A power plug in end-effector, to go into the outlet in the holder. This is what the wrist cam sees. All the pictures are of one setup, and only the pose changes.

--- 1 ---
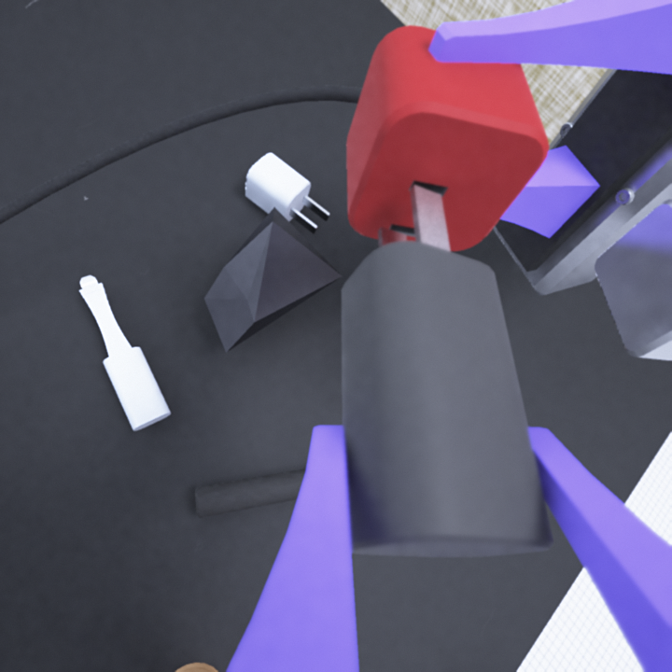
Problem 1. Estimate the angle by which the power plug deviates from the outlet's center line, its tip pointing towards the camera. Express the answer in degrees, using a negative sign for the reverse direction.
0
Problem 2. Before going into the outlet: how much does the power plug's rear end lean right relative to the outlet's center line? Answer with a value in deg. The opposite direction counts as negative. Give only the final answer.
0
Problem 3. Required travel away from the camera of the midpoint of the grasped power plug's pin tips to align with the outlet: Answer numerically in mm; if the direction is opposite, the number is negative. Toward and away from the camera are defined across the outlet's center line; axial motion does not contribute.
3
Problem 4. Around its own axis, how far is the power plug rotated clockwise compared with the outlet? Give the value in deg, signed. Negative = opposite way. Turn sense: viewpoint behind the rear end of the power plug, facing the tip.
11
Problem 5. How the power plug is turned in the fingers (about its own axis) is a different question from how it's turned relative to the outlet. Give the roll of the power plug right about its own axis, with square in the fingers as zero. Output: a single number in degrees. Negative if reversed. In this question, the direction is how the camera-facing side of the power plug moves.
24
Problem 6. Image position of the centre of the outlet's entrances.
(416, 211)
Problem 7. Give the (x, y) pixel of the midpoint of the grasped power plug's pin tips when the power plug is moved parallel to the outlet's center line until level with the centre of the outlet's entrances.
(406, 203)
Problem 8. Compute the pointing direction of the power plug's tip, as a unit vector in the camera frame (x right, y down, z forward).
[0.00, -0.87, 0.50]

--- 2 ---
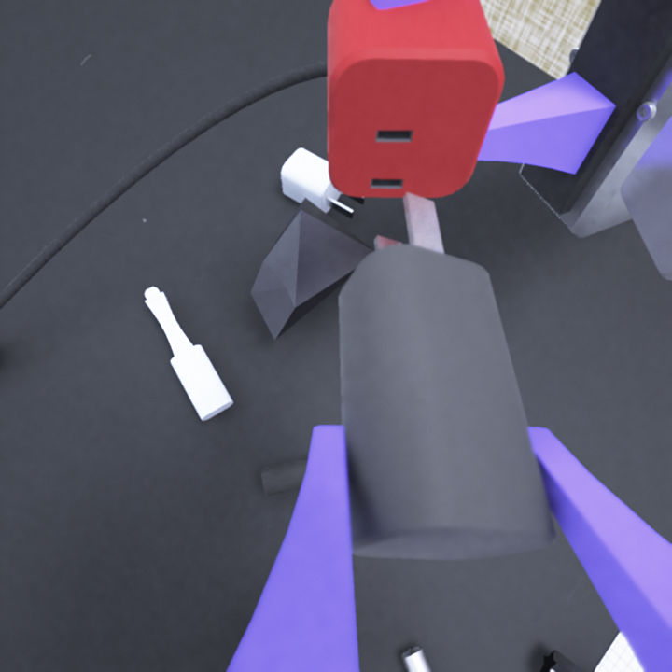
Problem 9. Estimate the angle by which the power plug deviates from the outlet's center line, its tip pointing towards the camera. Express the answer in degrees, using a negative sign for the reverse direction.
-3
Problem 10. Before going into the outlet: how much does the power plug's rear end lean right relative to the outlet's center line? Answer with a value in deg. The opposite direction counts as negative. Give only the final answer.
1
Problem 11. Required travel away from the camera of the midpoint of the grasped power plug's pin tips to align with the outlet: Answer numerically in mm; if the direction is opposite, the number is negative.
-4
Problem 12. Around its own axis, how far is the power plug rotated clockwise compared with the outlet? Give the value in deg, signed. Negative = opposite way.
22
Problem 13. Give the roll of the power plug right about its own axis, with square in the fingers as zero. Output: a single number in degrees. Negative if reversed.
22
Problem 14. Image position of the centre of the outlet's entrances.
(390, 161)
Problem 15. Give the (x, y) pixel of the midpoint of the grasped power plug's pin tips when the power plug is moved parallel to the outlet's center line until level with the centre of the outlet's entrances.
(397, 174)
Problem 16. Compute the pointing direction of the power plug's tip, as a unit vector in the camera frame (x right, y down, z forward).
[-0.01, -0.84, 0.54]

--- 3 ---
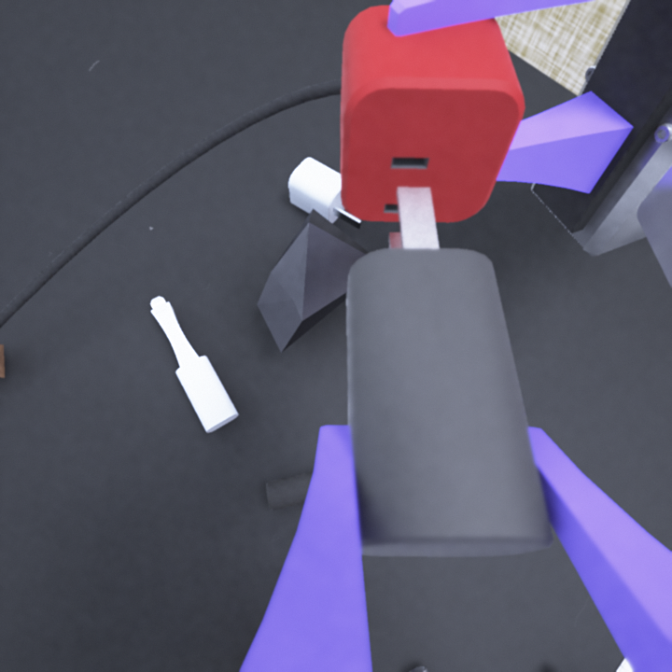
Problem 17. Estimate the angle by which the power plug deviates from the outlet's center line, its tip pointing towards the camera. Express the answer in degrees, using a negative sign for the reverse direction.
0
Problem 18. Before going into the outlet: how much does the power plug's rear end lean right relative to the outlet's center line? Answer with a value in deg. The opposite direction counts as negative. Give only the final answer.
0
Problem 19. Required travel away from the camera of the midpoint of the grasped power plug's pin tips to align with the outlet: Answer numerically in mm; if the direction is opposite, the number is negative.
0
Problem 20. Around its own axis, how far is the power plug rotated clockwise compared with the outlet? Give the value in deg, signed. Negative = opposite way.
0
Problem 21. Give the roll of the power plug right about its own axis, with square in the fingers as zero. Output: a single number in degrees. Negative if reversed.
0
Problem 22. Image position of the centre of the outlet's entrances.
(404, 187)
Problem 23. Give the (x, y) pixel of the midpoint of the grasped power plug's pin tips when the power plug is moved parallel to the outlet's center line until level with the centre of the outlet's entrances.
(404, 187)
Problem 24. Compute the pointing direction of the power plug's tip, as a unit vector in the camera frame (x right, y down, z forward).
[0.00, -0.87, 0.50]

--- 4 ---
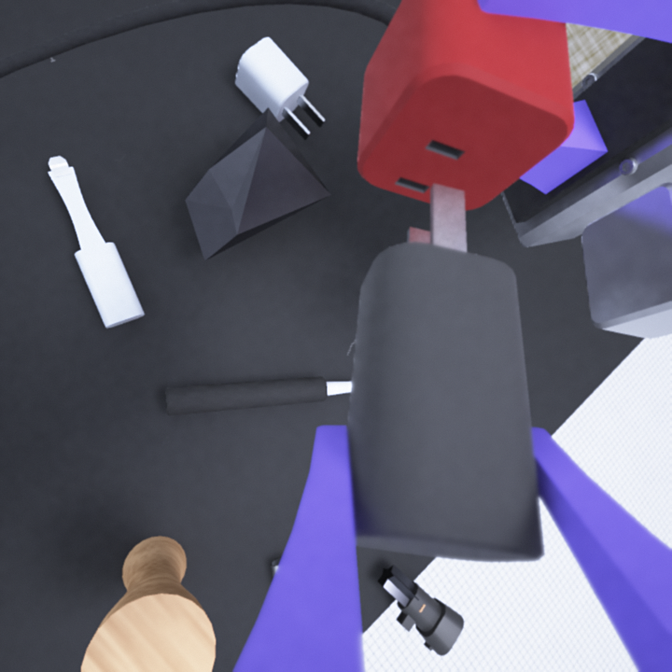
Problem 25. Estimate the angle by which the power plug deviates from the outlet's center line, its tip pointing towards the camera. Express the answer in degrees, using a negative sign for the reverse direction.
-11
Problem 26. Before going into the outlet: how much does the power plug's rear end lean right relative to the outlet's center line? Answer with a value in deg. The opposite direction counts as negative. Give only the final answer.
1
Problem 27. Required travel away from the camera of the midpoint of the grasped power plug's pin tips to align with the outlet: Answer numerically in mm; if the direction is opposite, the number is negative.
-2
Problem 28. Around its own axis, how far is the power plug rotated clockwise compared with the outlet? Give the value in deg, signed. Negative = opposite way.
-9
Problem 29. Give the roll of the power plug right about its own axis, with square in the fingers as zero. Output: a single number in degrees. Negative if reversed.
11
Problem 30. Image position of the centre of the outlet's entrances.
(427, 168)
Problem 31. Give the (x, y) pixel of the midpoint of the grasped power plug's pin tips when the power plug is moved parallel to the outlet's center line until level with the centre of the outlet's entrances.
(434, 173)
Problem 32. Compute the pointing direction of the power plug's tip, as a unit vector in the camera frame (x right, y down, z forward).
[0.11, -0.87, 0.48]

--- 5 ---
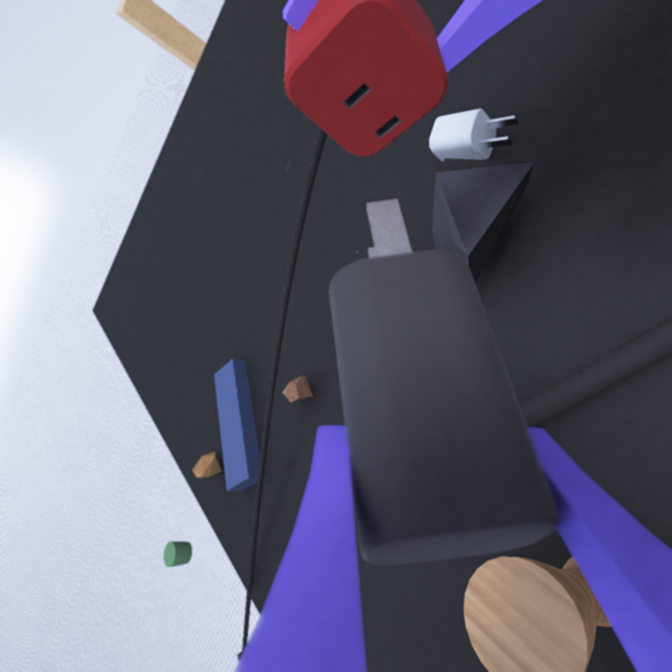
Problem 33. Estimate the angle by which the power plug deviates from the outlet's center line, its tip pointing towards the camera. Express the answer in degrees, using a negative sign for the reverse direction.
-2
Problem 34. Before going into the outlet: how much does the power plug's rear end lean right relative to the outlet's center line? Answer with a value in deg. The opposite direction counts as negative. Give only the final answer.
4
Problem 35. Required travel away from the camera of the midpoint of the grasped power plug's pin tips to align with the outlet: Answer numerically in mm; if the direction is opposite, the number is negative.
2
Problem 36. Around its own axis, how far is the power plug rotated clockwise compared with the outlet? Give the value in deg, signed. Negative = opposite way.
40
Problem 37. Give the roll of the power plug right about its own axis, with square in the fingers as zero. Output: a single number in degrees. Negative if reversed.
-6
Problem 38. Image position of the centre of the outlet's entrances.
(372, 112)
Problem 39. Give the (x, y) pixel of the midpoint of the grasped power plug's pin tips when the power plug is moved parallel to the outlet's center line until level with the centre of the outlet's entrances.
(367, 106)
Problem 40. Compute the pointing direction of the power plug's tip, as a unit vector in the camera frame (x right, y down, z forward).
[-0.10, -0.82, 0.57]

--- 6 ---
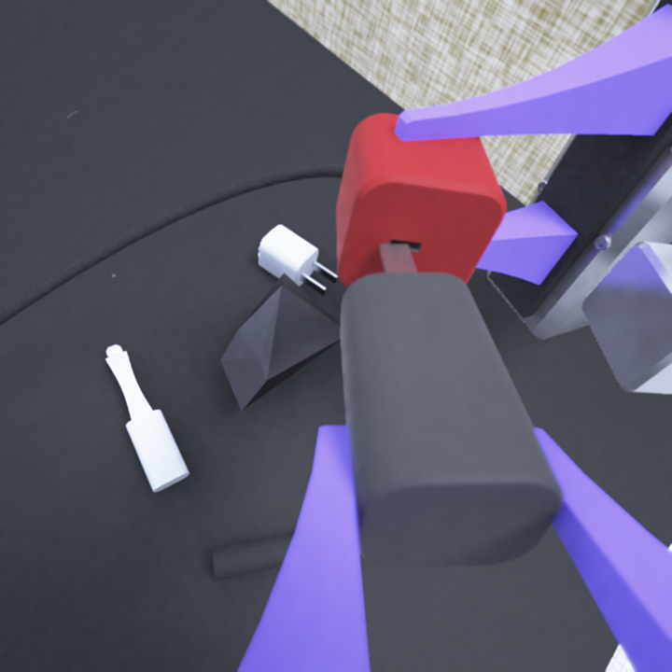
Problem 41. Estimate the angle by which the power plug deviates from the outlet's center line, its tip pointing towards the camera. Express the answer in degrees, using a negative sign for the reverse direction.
-12
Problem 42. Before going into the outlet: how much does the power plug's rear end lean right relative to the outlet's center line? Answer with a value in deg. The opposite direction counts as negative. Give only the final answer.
4
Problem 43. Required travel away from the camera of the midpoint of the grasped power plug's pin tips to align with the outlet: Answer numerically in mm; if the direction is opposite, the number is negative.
1
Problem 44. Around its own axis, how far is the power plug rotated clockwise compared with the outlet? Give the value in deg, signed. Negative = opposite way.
-9
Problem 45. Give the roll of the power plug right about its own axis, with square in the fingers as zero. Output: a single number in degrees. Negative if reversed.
0
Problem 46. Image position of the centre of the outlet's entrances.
(397, 265)
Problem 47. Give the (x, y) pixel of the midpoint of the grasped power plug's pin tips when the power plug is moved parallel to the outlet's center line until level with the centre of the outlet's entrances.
(390, 265)
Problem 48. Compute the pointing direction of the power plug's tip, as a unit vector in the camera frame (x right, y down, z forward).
[-0.03, -0.63, 0.77]

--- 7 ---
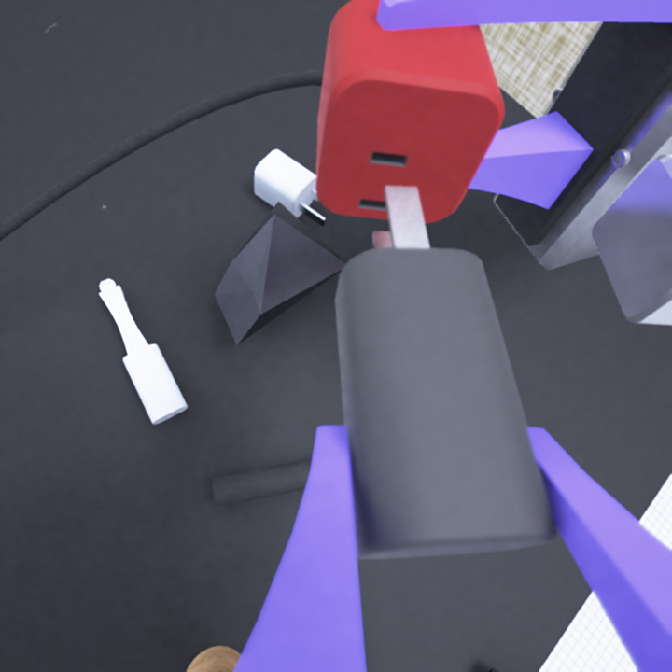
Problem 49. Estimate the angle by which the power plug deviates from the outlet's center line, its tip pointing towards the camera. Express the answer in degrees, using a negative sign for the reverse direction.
1
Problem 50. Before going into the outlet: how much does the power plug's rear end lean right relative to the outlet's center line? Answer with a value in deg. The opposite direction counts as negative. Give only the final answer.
3
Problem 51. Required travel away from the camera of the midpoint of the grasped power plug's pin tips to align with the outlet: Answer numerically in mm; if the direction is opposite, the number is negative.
-1
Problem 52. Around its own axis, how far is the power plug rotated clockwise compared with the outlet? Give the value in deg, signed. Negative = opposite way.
-2
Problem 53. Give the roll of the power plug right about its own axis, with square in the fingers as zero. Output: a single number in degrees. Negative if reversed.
5
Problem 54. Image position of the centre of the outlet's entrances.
(381, 183)
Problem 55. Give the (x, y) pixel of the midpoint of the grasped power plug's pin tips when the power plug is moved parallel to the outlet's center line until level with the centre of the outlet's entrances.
(390, 184)
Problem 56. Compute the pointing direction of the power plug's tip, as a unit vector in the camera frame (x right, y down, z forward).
[-0.06, -0.87, 0.49]

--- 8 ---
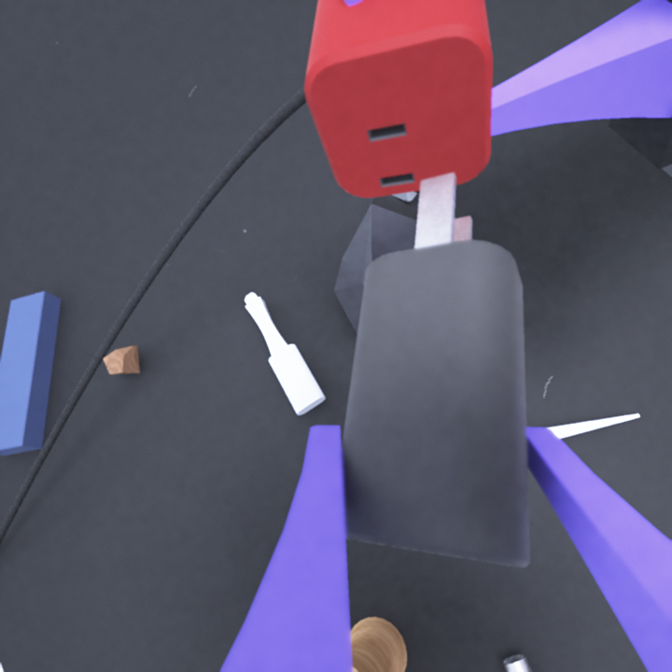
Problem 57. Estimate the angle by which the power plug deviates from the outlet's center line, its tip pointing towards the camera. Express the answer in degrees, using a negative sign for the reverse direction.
2
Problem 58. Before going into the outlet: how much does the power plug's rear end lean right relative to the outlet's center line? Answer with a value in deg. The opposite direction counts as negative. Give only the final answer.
-5
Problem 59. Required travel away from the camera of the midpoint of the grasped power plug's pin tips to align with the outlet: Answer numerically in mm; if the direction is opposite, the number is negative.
-2
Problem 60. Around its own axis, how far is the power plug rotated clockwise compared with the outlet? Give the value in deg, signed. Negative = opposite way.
-12
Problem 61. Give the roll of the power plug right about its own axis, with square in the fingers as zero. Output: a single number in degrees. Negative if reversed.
-30
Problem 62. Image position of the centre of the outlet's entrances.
(392, 157)
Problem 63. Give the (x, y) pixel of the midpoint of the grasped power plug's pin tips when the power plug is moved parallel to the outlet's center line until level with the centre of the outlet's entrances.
(445, 161)
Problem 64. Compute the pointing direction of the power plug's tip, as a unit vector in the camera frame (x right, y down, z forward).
[0.15, -0.90, 0.41]
